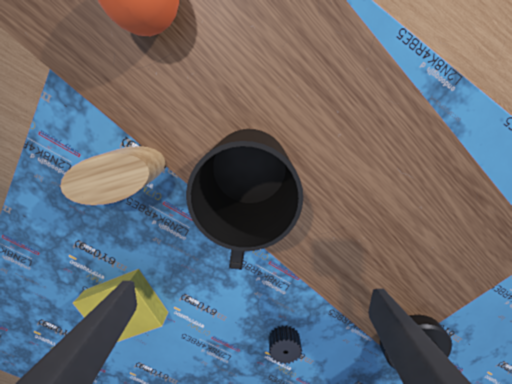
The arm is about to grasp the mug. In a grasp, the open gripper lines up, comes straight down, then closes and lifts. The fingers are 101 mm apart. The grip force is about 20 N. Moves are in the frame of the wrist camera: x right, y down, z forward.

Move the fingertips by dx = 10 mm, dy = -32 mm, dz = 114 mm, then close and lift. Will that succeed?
No
